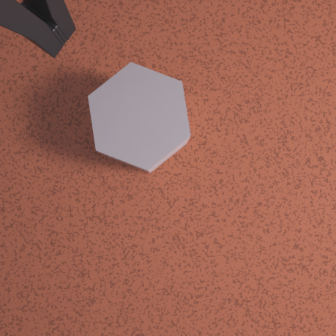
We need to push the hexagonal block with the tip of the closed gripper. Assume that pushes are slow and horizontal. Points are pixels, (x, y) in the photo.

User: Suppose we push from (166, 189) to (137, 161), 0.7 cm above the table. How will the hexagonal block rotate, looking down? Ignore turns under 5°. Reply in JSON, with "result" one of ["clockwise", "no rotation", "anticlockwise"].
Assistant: {"result": "clockwise"}
